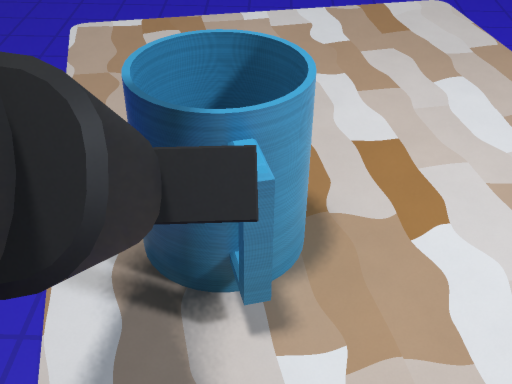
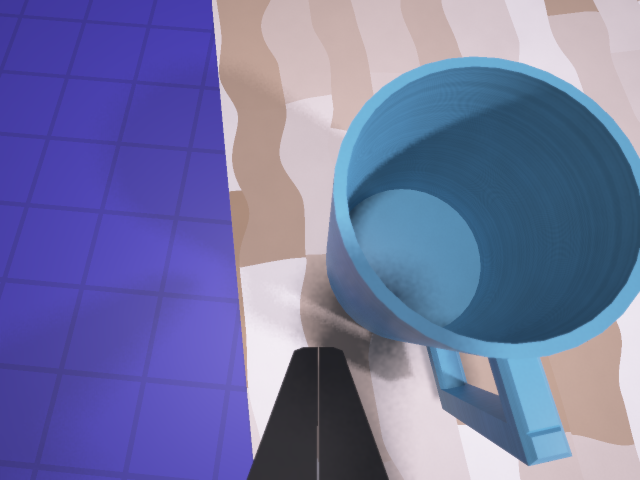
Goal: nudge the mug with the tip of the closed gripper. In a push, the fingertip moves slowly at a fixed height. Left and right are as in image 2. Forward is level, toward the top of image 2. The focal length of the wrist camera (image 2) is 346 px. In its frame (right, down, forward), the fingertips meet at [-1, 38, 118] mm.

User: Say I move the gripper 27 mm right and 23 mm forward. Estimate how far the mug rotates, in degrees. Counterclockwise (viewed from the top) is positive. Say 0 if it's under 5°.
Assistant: 0
